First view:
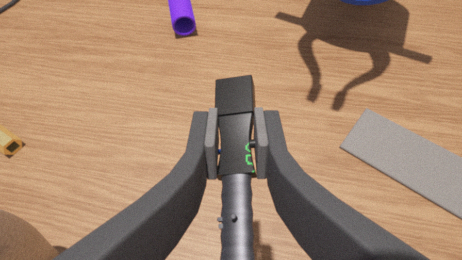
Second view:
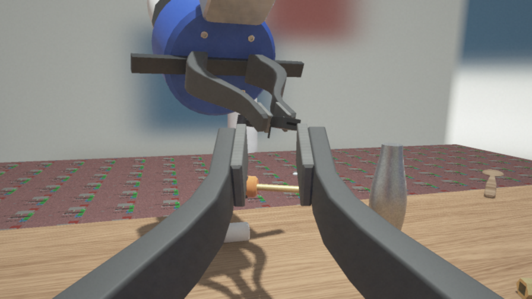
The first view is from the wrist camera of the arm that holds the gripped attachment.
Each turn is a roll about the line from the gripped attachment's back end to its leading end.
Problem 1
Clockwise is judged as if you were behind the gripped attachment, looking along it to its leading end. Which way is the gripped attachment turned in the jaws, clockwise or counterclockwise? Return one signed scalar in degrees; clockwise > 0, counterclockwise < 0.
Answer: -11
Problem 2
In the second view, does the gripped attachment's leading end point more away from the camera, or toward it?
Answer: toward
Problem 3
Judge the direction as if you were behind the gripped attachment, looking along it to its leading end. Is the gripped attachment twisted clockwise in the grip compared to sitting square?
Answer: no
